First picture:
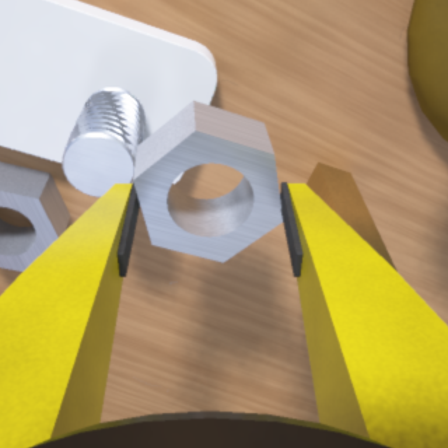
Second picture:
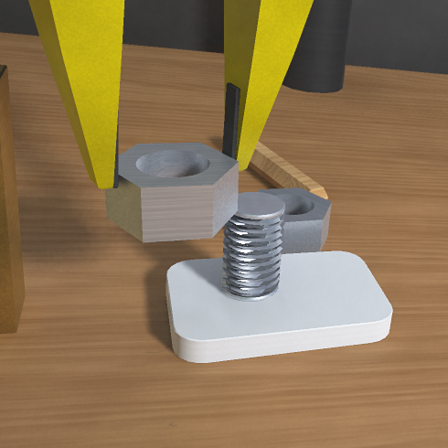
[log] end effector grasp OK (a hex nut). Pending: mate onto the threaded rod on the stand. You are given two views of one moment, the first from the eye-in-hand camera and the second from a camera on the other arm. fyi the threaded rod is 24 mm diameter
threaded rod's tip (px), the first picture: (98, 167)
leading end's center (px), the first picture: (206, 166)
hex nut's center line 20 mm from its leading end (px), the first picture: (210, 200)
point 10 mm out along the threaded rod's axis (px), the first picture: (93, 184)
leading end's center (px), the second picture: (174, 214)
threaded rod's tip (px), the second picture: (256, 203)
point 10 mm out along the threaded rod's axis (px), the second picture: (257, 180)
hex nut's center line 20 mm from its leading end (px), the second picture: (173, 164)
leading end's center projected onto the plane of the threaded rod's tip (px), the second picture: (174, 220)
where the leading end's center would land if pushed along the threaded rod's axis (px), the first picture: (206, 162)

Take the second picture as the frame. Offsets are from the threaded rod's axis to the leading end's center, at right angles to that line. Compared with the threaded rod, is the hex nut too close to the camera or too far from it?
Too close

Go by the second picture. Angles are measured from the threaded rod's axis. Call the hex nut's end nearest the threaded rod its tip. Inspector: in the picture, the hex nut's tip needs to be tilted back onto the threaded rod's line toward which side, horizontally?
Left

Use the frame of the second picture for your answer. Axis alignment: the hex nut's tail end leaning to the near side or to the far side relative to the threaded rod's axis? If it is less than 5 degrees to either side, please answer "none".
none

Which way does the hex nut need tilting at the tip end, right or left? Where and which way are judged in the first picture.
Right

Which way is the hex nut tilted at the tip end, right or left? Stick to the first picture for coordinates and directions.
Left
